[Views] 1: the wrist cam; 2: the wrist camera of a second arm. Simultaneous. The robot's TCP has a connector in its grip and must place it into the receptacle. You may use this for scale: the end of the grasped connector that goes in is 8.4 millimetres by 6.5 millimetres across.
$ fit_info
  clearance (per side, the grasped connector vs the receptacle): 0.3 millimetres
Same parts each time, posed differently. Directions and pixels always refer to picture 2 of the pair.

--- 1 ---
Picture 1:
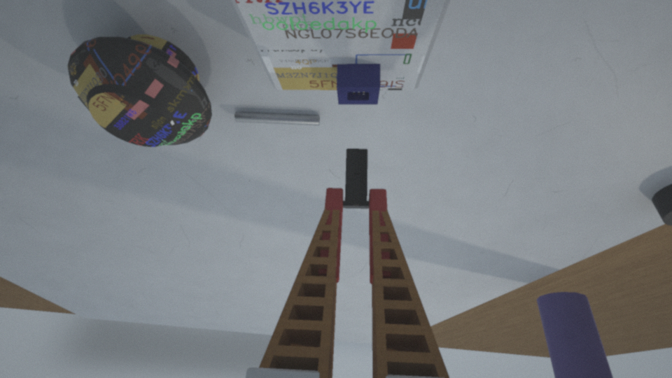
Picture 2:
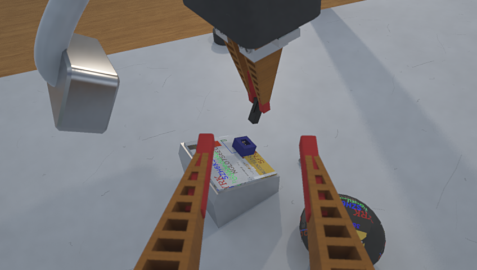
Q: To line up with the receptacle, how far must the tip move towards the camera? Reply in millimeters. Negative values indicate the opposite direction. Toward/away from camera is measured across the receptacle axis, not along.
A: 0.0

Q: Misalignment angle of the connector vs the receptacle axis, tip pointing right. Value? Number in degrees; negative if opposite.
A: 0

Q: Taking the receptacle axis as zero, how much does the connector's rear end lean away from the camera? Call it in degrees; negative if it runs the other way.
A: 0

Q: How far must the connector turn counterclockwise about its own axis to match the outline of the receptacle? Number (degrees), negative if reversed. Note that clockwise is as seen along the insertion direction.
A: 0

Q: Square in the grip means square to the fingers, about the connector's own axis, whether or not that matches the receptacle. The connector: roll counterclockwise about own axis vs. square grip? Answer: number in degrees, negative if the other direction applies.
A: 0

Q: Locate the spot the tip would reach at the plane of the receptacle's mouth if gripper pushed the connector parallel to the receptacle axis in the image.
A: (245, 142)

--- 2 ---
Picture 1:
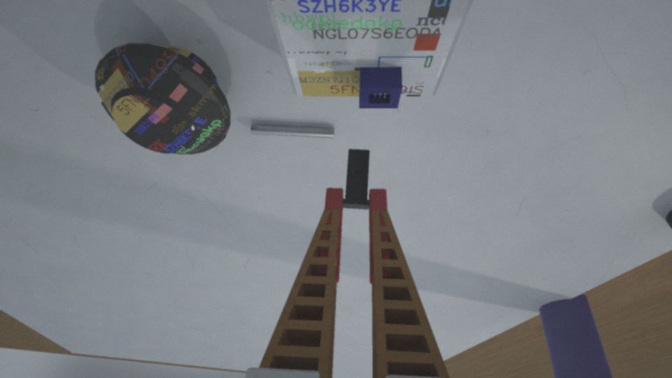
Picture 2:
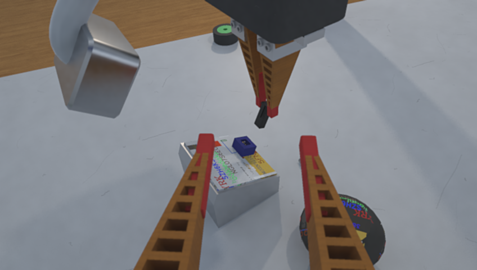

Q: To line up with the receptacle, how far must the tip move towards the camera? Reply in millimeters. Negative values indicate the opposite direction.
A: -4.9

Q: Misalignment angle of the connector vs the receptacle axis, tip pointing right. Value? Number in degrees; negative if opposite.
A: -2

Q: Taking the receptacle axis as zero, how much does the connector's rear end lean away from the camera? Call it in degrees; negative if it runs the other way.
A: -1

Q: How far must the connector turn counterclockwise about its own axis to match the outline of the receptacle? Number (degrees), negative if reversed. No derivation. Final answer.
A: 0

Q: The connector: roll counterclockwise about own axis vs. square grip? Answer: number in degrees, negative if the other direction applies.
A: 0

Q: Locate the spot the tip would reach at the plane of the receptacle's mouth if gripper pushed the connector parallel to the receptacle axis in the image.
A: (251, 147)

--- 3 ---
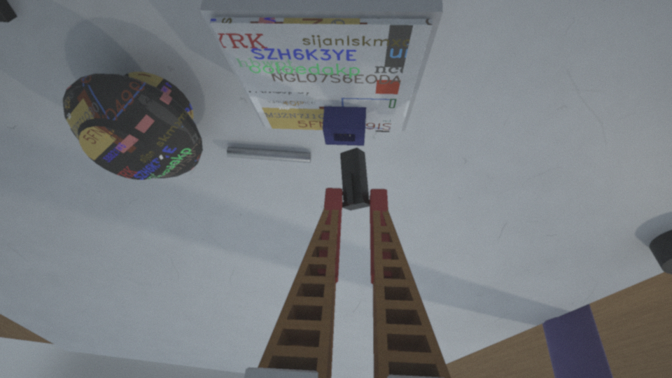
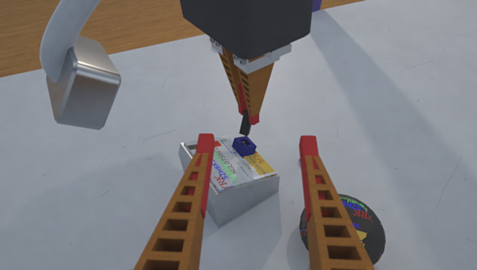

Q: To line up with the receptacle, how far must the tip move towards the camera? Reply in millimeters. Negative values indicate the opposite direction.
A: 1.4

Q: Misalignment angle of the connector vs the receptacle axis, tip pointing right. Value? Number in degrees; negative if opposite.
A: 5

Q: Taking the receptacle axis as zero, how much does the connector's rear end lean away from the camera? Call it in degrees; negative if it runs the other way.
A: 5

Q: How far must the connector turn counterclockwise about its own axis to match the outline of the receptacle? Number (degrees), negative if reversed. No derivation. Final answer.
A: -31

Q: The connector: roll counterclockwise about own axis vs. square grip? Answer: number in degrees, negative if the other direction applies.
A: 31

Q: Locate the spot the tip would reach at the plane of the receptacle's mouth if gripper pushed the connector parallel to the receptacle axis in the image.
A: (242, 139)

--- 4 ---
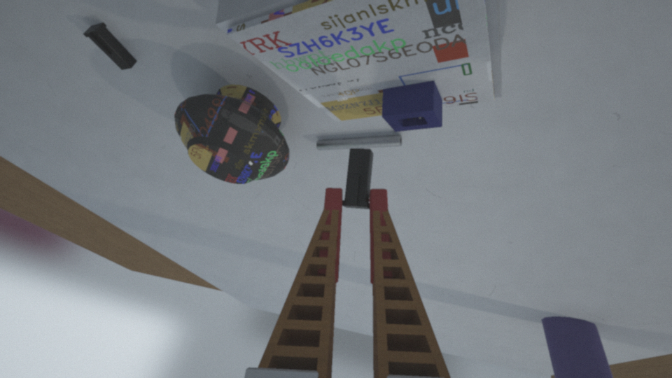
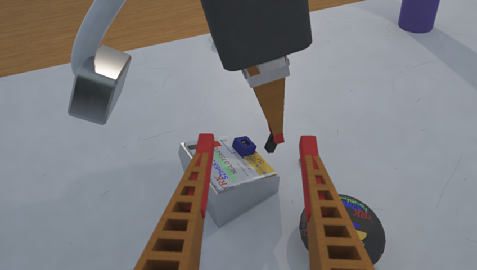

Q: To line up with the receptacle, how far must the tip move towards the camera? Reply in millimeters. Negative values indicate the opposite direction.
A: -8.0

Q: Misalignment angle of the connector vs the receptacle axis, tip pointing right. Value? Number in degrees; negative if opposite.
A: -2

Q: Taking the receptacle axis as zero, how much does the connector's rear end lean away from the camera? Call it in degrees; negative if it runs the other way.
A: -2

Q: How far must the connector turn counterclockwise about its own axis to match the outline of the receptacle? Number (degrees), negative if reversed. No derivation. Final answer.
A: 10

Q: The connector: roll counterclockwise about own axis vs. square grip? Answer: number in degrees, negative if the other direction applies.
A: 14

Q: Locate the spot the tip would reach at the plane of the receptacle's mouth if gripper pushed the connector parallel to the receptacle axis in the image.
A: (266, 155)

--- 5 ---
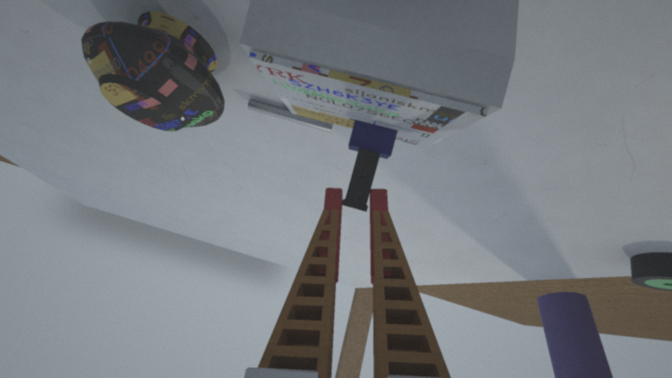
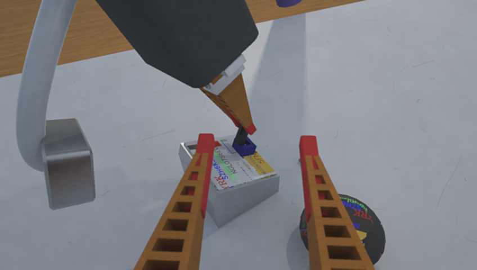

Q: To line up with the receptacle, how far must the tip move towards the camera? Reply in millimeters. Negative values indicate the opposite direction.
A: -5.7

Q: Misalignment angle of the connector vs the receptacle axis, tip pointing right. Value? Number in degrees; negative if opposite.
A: -2

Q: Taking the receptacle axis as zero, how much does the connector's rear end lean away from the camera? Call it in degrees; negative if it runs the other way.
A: 2

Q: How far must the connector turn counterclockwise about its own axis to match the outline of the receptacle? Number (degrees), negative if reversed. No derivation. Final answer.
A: -3

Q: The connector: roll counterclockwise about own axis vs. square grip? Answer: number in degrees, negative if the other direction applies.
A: 2

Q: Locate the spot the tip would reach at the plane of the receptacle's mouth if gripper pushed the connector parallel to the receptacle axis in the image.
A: (238, 143)

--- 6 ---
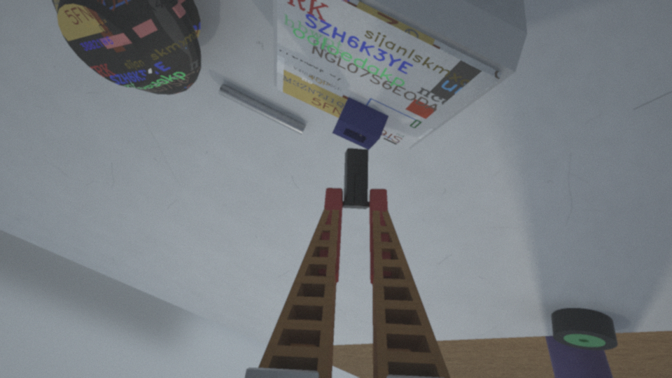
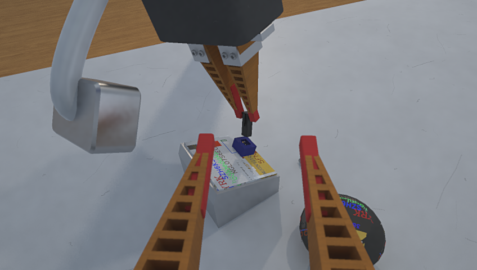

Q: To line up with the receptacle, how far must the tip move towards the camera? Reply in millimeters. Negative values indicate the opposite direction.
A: 3.3

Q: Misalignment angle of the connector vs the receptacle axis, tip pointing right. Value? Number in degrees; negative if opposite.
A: 15

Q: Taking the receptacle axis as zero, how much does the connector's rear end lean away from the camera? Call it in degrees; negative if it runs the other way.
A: 14

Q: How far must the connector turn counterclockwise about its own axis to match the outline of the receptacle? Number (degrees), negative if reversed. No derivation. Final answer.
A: -2

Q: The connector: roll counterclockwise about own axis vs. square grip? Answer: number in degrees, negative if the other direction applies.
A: -12

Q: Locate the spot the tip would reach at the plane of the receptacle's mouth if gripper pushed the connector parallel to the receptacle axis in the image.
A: (245, 139)
